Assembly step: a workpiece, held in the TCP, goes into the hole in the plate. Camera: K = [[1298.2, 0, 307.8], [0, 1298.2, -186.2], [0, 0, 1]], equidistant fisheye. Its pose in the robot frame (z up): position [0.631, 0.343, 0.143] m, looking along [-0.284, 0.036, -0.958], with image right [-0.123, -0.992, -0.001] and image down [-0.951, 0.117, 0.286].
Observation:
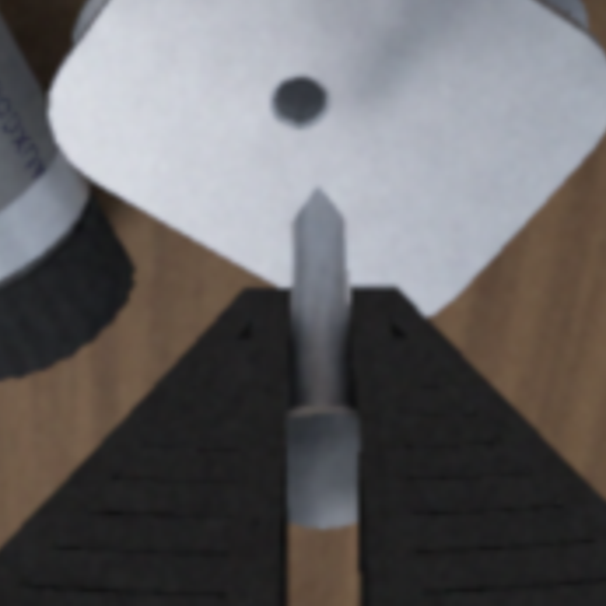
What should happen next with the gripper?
Tilt the workpiece's back end 6 degrees further from the camera, pivoting on its tip. Shift the workpiece 2 mm to the left and 5 mm nearer to the camera. Then slide it straight in.
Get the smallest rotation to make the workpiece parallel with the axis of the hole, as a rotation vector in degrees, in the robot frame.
[-1, -6, 0]
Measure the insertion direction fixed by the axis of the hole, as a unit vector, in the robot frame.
[0.00, 0.00, -1.00]
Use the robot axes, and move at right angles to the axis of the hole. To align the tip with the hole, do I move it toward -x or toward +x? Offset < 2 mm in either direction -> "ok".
+x
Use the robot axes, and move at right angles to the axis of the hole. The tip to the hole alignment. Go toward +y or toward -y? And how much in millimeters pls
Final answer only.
+y, 1 mm
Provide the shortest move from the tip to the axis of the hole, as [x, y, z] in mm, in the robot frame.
[5.6, 1.3, 0.0]
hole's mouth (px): [299, 102]
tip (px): [318, 189]
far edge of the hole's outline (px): [300, 124]
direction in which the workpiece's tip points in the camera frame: [0.00, -0.19, 0.98]
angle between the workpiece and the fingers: 6 degrees
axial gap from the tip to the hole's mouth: 9 mm
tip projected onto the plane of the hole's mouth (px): [318, 144]
